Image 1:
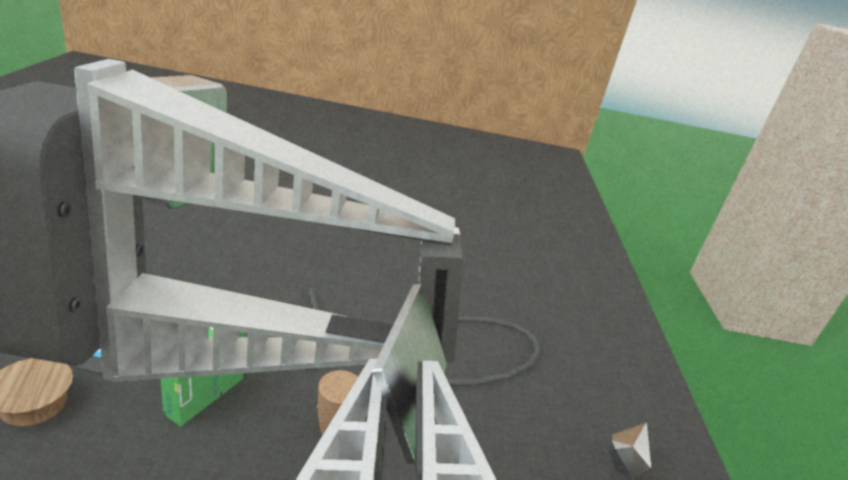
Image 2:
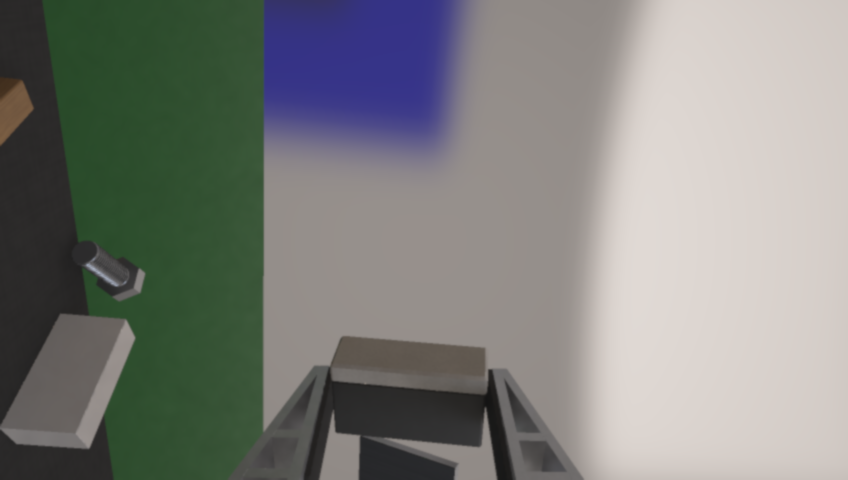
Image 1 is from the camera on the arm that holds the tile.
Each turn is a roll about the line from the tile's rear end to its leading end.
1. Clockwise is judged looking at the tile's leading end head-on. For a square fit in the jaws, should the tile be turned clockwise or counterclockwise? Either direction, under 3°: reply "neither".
Counterclockwise
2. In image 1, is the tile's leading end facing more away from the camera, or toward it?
Away
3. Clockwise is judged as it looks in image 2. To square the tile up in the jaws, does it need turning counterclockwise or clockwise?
Counterclockwise
